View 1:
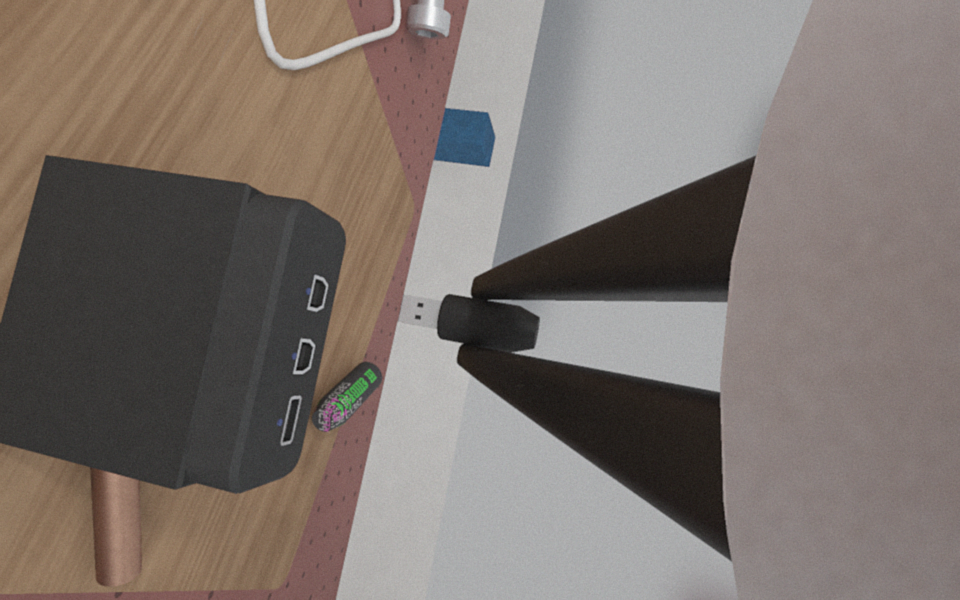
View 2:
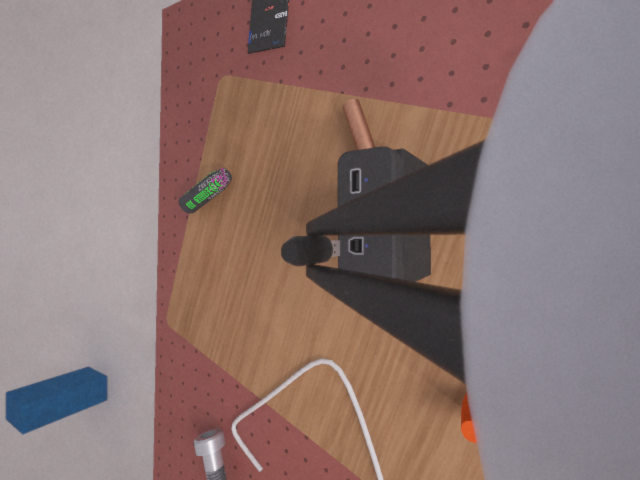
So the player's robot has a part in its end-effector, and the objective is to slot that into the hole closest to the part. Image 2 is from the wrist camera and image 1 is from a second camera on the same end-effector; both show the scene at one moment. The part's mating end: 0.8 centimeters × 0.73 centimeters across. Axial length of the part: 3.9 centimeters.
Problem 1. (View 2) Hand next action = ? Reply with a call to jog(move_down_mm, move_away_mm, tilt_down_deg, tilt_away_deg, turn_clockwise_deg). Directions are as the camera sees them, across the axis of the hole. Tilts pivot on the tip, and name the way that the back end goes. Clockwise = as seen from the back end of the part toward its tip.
jog(-0.1, 0.1, 0, 0, 0)
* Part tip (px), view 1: [404, 309]
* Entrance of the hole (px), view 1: [318, 294]
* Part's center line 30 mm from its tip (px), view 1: [504, 327]
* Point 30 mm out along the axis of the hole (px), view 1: [412, 311]
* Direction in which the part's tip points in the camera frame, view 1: [-0.97, -0.17, 0.19]
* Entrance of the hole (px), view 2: [356, 245]
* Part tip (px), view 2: [333, 247]
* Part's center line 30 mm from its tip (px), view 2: [301, 250]
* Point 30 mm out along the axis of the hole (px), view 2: [331, 247]
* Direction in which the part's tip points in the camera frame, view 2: [0.53, -0.02, 0.85]
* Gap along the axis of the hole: 2.7 cm
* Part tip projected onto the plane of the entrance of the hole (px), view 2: [356, 245]
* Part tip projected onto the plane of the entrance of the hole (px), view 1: [318, 293]
